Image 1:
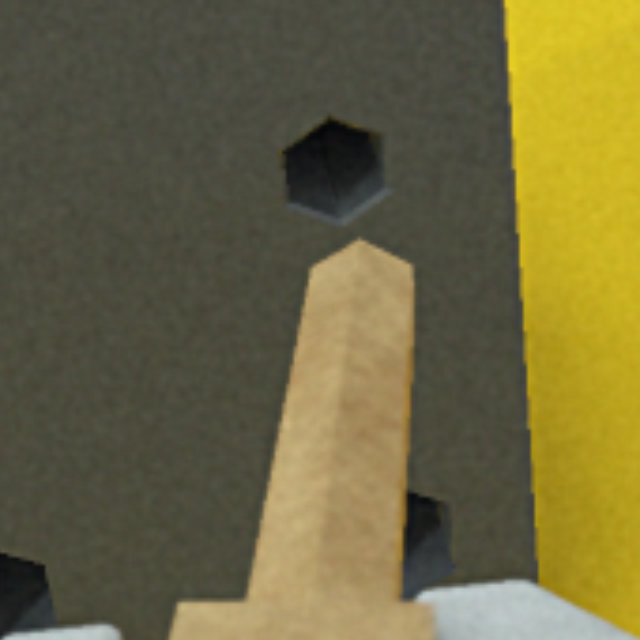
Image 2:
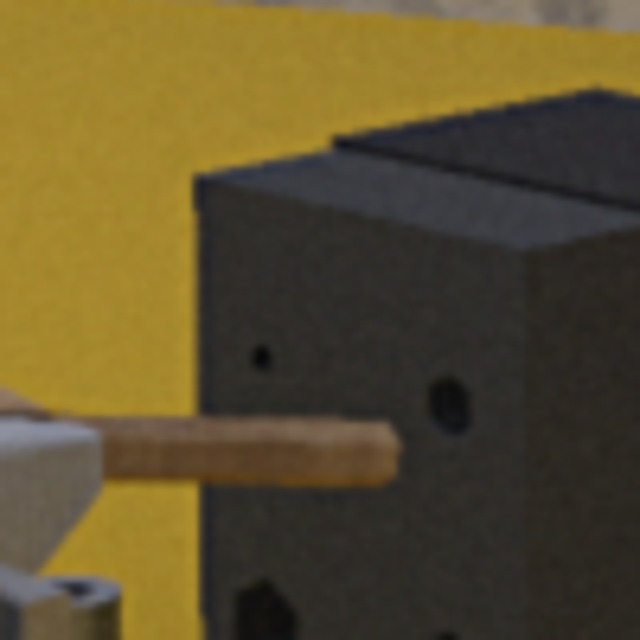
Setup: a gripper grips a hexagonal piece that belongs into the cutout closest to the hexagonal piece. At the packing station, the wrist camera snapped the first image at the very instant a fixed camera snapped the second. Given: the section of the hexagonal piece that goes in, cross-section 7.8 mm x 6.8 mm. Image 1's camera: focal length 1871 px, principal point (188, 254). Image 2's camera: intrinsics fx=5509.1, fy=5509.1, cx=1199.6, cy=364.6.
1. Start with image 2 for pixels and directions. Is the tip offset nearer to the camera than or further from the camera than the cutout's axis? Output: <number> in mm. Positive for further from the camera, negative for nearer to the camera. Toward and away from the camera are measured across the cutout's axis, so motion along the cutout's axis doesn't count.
1.2

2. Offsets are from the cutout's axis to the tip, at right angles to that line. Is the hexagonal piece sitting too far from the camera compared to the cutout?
Yes

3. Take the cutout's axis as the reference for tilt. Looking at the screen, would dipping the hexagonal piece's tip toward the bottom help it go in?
No

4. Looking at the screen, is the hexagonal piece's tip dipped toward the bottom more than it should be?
Yes

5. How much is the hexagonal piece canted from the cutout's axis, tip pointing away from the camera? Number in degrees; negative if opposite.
-6

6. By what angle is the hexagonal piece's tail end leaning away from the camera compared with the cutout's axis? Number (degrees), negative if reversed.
6

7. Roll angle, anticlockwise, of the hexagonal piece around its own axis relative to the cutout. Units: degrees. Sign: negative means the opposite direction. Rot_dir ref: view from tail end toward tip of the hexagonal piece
-3

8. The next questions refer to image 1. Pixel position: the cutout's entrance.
(335, 172)

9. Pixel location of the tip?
(363, 291)

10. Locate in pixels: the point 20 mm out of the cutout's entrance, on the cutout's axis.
(378, 317)

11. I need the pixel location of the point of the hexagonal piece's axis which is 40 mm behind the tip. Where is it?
(325, 605)

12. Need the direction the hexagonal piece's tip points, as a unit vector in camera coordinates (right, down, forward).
[0.13, -0.36, 0.92]

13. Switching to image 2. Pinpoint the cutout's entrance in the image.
(448, 407)

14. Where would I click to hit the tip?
(384, 454)

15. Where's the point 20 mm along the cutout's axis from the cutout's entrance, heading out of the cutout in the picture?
(323, 437)

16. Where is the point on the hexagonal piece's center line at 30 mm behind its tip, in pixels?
(164, 449)

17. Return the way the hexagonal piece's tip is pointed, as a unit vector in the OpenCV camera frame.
[0.74, 0.03, 0.67]

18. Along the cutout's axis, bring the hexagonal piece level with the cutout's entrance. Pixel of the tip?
(449, 438)

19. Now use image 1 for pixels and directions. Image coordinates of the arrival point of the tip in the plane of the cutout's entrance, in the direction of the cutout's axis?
(342, 217)

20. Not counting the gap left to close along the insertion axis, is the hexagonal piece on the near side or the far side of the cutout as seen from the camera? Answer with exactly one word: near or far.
far

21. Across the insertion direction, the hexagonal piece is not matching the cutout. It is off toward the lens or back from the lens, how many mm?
Back from the lens, 3.8 mm.
